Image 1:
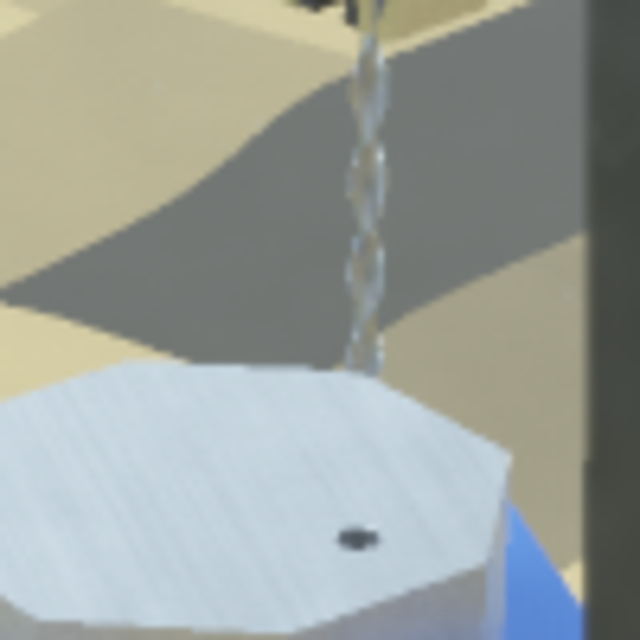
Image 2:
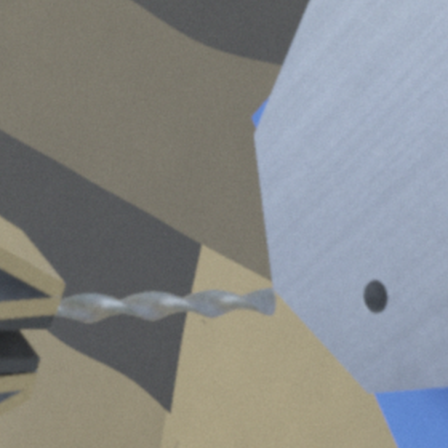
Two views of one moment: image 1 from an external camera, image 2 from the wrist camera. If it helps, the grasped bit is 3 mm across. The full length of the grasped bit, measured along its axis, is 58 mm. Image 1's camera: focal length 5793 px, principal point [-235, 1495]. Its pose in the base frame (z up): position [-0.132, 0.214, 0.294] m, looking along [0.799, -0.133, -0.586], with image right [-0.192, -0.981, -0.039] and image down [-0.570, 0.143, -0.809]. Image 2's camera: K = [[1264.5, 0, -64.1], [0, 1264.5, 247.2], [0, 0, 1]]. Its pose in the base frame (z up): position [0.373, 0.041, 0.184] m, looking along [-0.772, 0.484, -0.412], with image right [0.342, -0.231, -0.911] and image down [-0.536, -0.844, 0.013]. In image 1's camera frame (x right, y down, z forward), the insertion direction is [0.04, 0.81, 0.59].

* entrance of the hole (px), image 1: [357, 538]
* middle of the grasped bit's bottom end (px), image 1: [363, 371]
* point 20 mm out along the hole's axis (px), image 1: [363, 307]
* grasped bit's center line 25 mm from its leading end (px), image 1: [369, 71]
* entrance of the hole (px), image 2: [374, 296]
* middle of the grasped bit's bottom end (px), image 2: [271, 302]
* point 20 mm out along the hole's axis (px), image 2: [230, 302]
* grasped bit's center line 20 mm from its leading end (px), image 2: [114, 307]
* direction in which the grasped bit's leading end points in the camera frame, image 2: [0.91, -0.01, 0.41]
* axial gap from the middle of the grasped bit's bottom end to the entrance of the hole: 14.5 mm
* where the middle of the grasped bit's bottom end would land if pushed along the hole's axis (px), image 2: [375, 298]
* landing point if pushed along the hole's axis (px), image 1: [359, 538]
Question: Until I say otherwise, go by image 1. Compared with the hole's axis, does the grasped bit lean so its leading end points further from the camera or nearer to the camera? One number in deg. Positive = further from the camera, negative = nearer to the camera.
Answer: 0
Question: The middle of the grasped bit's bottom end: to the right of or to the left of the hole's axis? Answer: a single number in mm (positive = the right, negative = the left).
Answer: 0.1
